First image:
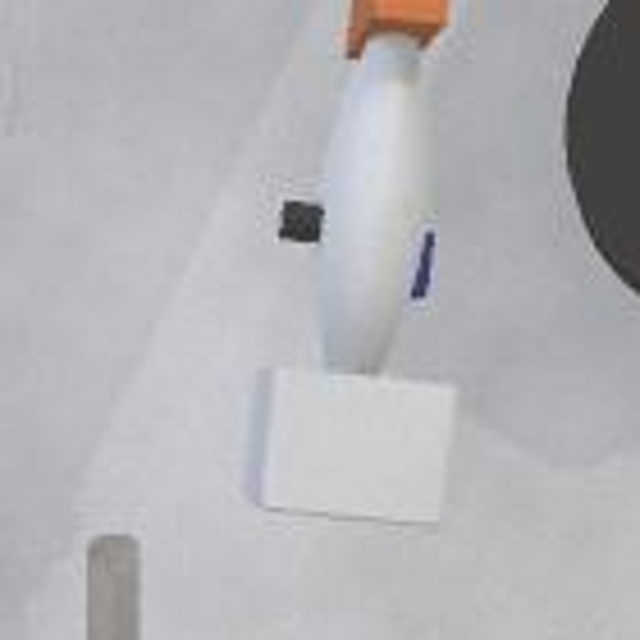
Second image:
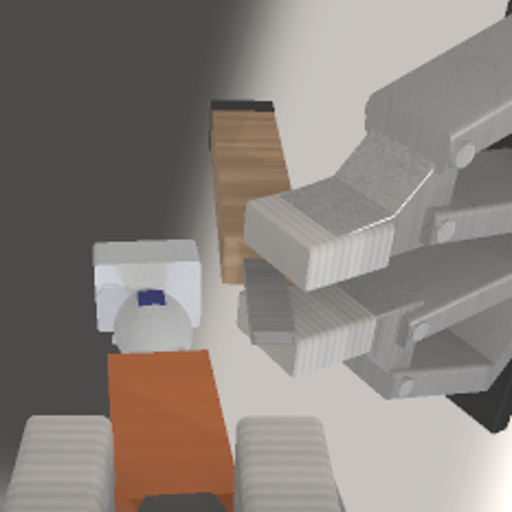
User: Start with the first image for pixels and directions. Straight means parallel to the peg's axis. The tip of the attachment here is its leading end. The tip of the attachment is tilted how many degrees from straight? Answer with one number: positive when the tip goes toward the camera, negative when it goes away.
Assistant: -4°

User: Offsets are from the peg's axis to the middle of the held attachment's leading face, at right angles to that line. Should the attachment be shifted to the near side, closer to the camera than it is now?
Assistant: Yes

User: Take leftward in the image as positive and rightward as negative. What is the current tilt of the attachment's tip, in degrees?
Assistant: 6°

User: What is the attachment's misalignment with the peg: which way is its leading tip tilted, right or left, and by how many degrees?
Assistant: Left, 6 degrees

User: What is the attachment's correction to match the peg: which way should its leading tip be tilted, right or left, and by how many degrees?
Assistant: Right, 6 degrees

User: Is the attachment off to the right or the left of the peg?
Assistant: It's off to the right.

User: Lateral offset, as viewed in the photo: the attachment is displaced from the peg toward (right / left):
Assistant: Right

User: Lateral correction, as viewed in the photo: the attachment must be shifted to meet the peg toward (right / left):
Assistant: Left
